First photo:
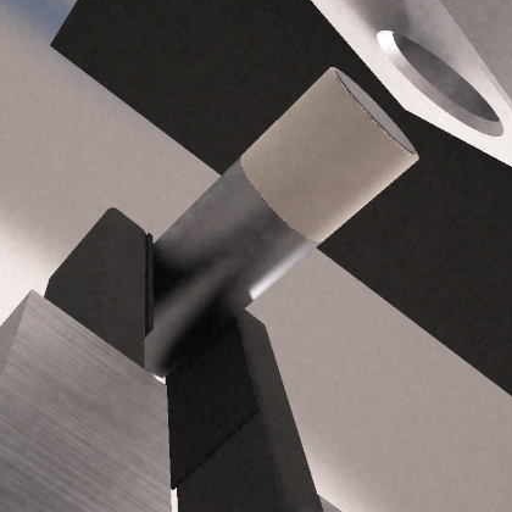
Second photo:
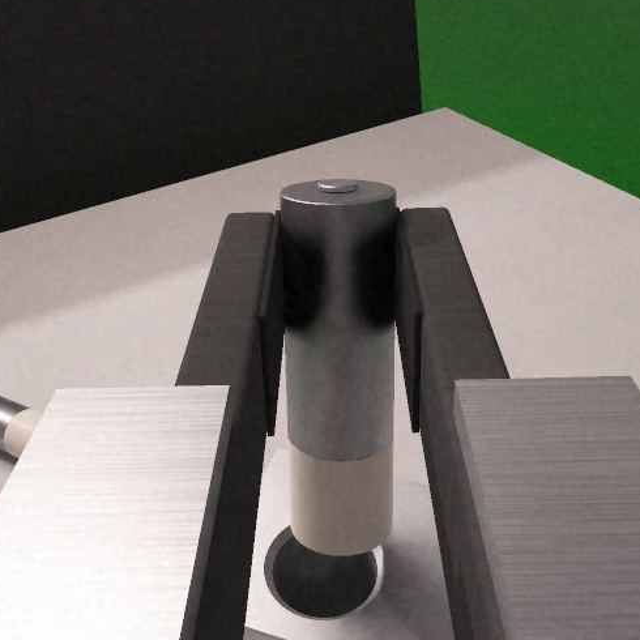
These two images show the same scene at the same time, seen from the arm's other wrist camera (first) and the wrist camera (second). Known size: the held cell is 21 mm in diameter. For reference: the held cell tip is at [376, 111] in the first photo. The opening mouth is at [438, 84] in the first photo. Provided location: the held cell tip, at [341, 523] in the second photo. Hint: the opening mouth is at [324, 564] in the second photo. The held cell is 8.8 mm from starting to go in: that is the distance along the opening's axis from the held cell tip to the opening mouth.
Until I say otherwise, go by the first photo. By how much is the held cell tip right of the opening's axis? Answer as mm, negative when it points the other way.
-4
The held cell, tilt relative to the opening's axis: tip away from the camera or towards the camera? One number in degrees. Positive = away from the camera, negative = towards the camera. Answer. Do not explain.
-13.7
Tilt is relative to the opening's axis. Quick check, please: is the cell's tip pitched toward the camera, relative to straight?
Yes
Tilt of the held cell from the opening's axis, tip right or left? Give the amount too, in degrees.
right, 5.8°
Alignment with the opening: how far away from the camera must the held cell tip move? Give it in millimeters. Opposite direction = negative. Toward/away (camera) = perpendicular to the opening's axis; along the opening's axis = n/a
-1
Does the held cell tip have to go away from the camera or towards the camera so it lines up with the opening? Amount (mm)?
towards, 1 mm
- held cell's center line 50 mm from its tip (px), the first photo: [175, 297]
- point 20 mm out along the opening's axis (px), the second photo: [322, 497]
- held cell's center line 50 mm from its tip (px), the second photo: [339, 294]
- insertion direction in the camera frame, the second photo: [0.03, 0.86, 0.52]
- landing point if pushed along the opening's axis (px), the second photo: [342, 551]
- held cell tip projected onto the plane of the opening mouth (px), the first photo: [415, 67]
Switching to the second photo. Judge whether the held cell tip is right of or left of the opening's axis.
right
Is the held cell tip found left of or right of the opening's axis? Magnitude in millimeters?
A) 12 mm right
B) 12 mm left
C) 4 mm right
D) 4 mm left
C
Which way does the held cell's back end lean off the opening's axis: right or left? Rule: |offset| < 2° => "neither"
neither
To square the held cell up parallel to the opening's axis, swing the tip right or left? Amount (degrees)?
right, 0.9°
